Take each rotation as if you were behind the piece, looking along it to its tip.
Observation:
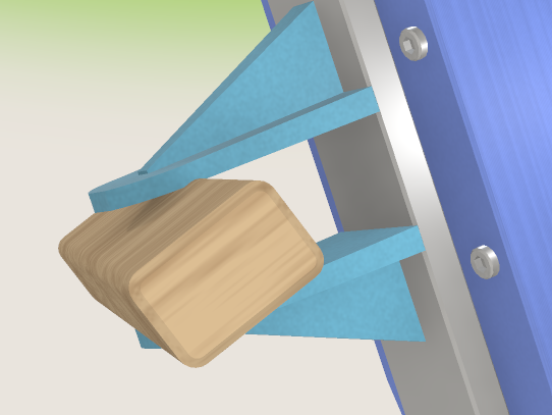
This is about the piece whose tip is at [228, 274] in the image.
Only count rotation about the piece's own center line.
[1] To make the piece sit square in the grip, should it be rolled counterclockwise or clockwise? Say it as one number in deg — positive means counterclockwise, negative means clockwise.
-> 18.6
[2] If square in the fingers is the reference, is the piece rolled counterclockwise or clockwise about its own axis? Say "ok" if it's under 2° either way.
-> Clockwise
